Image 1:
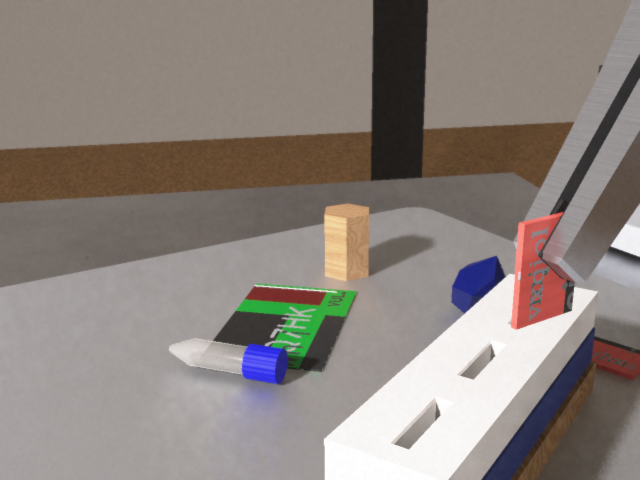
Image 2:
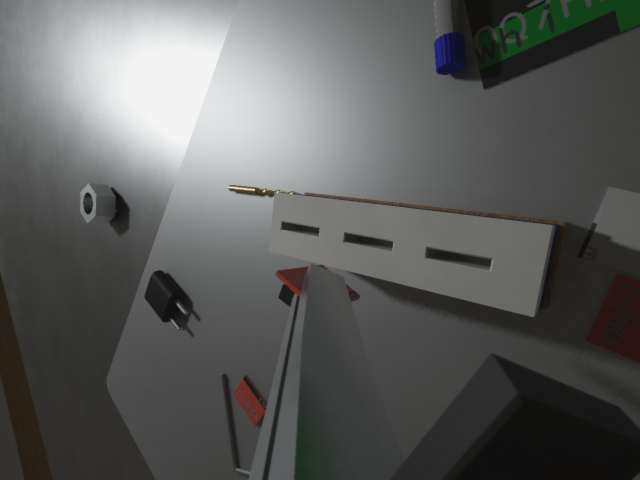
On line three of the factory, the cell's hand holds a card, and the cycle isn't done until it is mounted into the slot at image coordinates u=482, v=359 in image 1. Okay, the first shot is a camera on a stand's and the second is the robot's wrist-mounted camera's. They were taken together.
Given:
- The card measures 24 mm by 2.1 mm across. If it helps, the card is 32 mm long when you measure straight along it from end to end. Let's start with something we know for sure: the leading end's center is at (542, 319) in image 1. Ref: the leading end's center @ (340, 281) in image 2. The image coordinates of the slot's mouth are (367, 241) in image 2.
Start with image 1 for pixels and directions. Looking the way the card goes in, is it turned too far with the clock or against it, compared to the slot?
With it
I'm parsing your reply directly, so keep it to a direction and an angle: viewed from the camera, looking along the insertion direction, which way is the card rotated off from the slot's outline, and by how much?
clockwise 23°
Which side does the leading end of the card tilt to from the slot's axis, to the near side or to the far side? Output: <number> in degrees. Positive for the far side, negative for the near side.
-1
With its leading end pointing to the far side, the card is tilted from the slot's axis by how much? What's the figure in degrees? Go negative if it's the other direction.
-1
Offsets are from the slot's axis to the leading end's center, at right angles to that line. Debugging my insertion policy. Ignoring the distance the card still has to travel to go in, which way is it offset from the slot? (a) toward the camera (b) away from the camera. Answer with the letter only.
a
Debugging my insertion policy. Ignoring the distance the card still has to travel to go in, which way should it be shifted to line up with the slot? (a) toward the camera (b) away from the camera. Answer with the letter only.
b
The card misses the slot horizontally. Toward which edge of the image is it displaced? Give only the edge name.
right
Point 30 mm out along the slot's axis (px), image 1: (488, 271)
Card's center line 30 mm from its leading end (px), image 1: (550, 222)
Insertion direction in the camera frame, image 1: [0.01, 0.94, 0.33]
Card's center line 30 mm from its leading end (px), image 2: (298, 290)
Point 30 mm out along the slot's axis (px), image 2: (332, 244)
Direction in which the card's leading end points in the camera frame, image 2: [0.58, -0.04, 0.81]
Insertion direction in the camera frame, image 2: [0.59, -0.04, 0.80]
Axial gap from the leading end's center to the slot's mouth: 18.7 mm
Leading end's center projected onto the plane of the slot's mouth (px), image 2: (360, 277)
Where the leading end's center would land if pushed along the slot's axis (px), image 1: (536, 375)
